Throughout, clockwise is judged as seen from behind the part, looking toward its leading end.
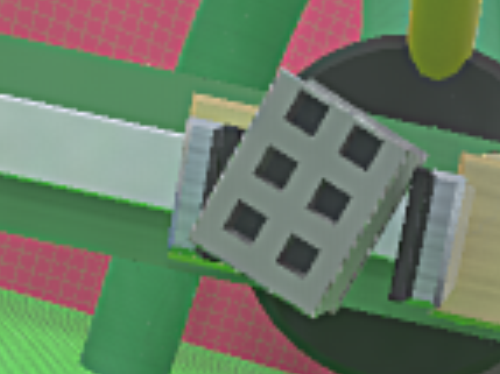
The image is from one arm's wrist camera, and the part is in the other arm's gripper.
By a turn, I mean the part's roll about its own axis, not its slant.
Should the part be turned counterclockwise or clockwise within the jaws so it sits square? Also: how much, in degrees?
19.9° clockwise
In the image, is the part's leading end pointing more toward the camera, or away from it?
toward
